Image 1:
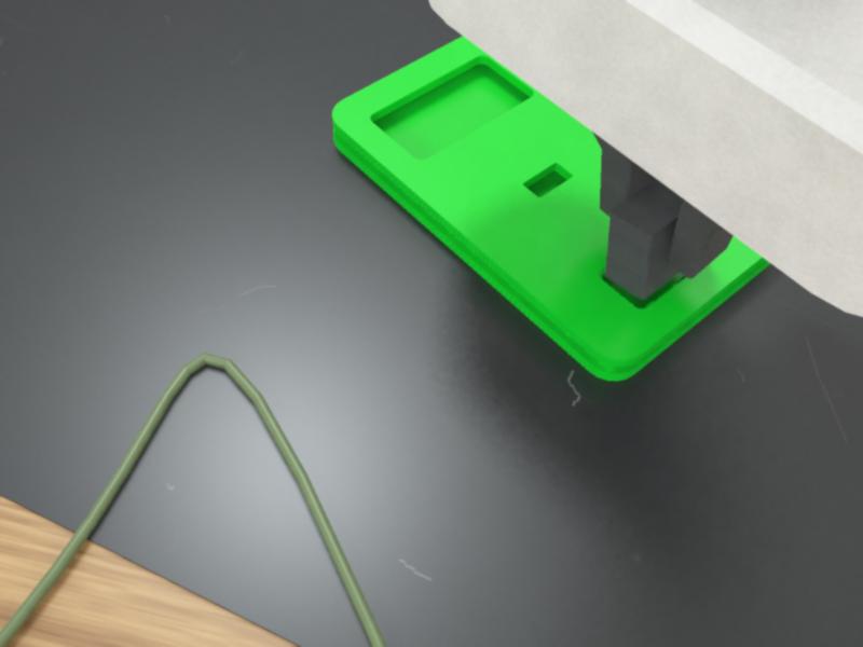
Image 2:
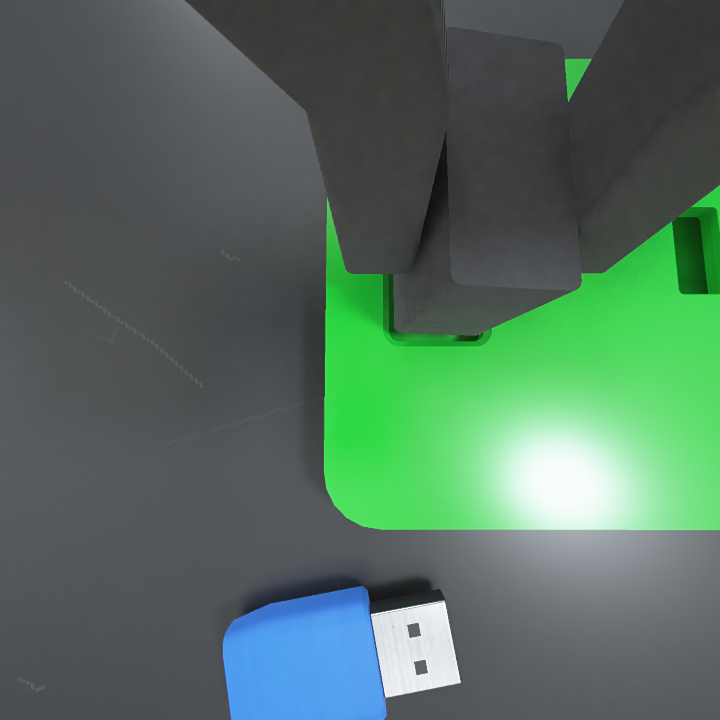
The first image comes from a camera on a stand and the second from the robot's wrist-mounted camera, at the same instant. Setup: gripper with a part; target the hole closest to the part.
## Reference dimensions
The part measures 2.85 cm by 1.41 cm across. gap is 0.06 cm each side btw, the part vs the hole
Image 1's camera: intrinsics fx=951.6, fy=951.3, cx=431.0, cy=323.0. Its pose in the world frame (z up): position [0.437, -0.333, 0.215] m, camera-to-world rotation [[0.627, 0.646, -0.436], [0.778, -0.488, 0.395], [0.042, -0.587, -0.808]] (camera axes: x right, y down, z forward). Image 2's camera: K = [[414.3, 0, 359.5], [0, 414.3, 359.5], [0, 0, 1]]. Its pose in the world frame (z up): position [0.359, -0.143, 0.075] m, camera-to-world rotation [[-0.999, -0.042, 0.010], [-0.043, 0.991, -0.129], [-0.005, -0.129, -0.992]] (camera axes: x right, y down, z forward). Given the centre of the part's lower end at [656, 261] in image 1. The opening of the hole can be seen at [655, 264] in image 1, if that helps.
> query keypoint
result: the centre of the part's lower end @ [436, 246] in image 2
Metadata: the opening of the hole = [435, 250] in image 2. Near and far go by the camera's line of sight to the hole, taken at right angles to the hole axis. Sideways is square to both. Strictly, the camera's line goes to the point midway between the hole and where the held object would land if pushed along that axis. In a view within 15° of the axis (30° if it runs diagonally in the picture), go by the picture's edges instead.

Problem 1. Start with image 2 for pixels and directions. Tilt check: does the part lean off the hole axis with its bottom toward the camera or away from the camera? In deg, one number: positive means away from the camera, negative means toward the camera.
-4.4
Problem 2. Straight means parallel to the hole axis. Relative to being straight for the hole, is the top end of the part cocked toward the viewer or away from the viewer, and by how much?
Away from the viewer, 4.4°
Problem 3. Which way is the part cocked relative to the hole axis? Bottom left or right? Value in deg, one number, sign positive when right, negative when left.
-8.2
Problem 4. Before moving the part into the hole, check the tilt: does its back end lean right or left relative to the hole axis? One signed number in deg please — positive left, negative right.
-8.2
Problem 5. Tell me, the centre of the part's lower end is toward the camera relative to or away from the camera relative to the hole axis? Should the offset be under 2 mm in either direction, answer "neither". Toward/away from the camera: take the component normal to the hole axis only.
neither
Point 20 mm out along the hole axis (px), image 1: [672, 216]
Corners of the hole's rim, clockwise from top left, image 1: [599, 274], [668, 224], [709, 255], [640, 307]
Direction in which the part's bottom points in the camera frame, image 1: [0.07, 0.67, 0.73]
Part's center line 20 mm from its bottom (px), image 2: [496, 173]
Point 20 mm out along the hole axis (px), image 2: [466, 182]
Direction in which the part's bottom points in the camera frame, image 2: [-0.16, 0.14, 0.98]
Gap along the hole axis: 1.4 mm
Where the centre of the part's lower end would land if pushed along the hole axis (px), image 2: [434, 249]
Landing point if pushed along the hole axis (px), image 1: [655, 265]
